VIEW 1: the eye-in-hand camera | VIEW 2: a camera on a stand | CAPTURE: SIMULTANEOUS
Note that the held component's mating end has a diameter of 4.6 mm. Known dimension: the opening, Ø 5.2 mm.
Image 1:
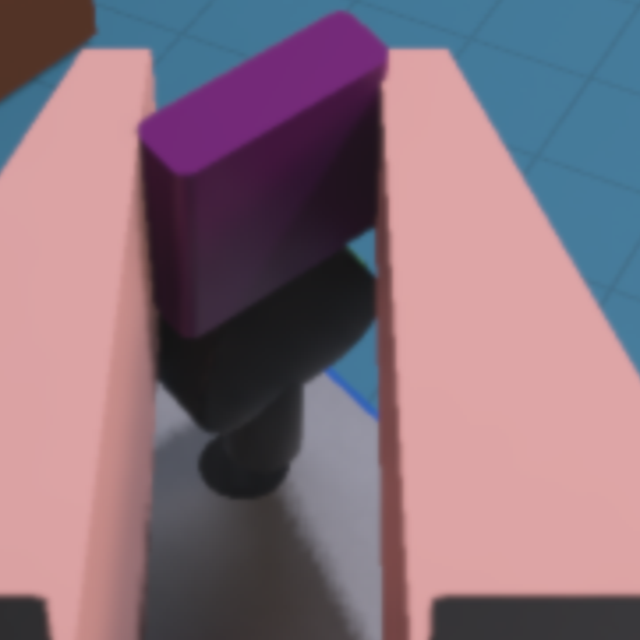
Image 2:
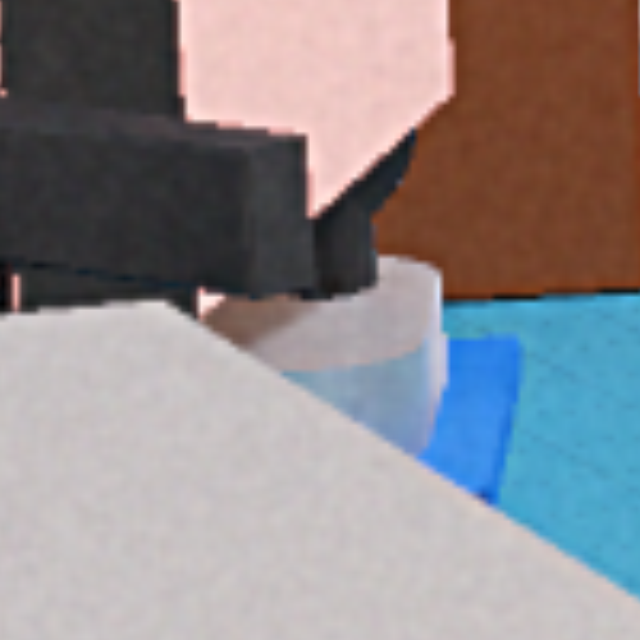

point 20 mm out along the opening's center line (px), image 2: (309, 10)

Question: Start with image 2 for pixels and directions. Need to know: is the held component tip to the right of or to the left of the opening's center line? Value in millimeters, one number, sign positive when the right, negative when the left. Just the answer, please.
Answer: 1.7

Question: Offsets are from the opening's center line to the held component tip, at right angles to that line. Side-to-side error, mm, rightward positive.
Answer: 1.7 mm
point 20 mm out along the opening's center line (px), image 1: (236, 213)
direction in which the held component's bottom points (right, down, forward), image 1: [-0.02, 0.64, 0.77]
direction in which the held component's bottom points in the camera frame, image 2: [0.15, 0.97, 0.21]
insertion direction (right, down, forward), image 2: [0.06, 0.99, 0.10]
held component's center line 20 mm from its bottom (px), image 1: (264, 229)

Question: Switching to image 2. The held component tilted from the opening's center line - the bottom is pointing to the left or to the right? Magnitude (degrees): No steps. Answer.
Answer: 4.7° right

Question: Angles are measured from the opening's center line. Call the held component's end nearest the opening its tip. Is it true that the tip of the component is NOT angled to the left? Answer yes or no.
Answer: yes
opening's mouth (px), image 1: (244, 463)
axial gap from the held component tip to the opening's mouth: 0.5 mm
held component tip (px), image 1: (262, 439)
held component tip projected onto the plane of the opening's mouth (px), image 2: (347, 290)
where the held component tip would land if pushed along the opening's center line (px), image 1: (263, 445)
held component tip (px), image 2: (347, 283)
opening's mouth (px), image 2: (322, 292)

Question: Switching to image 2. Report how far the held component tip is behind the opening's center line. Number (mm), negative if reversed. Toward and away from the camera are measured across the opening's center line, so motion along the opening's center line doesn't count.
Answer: 0.3
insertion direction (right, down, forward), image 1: [0.00, 0.74, 0.67]

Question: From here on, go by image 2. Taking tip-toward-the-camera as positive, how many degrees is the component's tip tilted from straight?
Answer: -6.9 degrees

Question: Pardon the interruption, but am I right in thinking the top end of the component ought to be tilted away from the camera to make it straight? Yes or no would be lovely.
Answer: Yes

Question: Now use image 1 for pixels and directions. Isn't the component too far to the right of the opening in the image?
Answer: Yes

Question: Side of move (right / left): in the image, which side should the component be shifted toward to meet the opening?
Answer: Left

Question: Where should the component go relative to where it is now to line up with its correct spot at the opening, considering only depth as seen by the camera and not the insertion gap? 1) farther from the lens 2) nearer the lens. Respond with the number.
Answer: 2

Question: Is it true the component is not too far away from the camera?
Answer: No
